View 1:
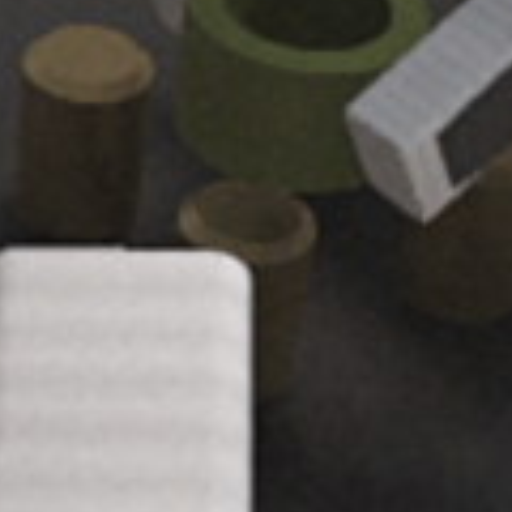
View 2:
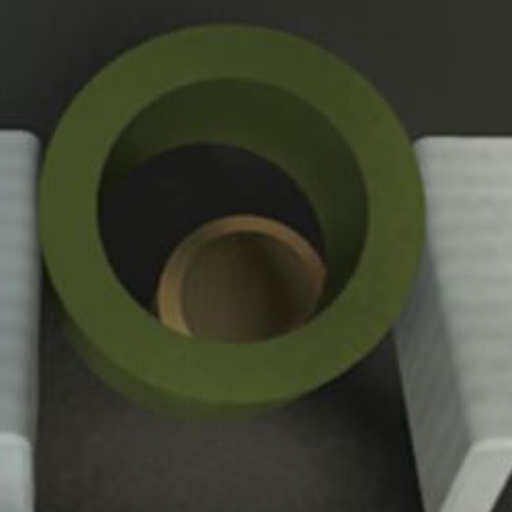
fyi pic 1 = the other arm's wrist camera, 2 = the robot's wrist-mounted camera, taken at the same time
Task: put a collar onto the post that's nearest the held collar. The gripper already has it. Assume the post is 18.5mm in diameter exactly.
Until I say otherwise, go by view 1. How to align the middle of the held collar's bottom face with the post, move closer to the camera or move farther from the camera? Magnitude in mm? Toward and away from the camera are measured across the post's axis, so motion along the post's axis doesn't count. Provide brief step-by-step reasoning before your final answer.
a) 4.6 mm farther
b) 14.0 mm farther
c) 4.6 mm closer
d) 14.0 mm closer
View 1: leading end at (290, 123), post at (249, 210)
View 2: leading end at (209, 254), post at (248, 297)
Let g be the gap along the axis, d the offset away from view 1's camera, and s the offset to the right in view 1
s ≈ 3.6 mm
In view 1 it looks 11.6 mm out along the axis: 0.81 g + 0.59 d = 11.6
In view 2 it looks -5.1 mm across the axis (right is positive): 0.99 d - 0.14 s = -5.1
Solving: g = 17.7 mm, d = -4.6 mm
So: a

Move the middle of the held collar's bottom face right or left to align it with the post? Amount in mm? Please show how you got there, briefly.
Leading end at (290, 123), post at (249, 210)
Gap along the axis ≈ 17.8 mm
Pushed straight on, it lands at (273, 235)
Its miss has a component of 27.1 px right
Scale that way ≈ 7.56 px/mm
Offset = 27.1 / 7.56 = 3.6 mm
So: 3.6 mm left
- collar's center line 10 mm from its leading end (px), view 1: (300, 56)
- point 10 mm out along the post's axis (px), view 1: (258, 148)
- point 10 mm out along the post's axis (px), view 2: (261, 279)
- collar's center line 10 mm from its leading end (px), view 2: (221, 230)
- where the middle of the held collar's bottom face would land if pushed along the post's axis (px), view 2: (192, 289)
